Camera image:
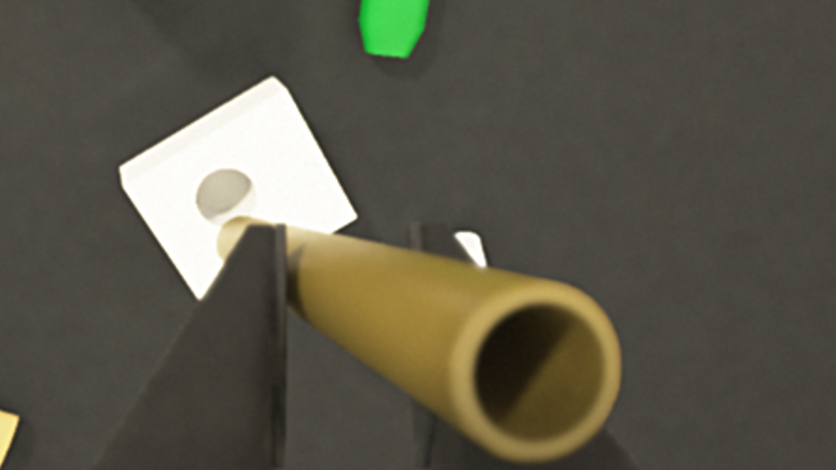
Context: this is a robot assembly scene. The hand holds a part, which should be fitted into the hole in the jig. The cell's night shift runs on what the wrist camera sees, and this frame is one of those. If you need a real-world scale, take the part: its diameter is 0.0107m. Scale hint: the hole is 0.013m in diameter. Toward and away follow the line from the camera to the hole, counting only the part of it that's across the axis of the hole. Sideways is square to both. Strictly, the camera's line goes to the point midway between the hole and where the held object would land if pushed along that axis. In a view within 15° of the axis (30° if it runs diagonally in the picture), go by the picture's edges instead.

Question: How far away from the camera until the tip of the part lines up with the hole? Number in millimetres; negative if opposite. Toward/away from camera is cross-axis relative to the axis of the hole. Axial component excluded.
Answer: 0
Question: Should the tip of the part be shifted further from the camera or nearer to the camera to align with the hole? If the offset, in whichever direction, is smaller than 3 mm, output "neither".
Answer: neither
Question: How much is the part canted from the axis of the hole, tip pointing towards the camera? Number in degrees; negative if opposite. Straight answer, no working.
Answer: -16.1
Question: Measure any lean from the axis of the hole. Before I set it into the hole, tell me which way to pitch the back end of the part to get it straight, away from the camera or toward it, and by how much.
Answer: Away from the camera by 16.1°
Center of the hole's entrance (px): (226, 197)
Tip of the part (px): (244, 244)
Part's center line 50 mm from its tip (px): (297, 267)
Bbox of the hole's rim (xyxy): [195, 167, 257, 227]
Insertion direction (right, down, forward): [-0.22, -0.38, 0.90]
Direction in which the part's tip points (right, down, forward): [-0.20, -0.09, 0.98]
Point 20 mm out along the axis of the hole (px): (242, 230)
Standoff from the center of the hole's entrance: 26 mm
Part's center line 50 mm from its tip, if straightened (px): (304, 373)
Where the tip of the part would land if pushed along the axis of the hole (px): (223, 200)
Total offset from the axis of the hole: 1 mm
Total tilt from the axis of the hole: 17.1 deg
